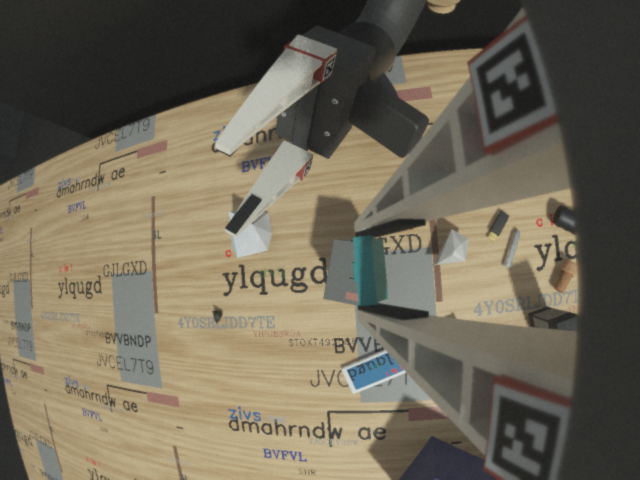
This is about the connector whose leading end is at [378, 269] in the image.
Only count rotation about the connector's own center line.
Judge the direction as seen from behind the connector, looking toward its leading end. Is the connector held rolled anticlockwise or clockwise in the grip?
Anticlockwise
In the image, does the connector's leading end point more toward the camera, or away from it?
Away
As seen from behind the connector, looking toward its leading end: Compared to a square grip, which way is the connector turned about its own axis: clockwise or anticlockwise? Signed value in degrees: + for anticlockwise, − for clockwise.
3
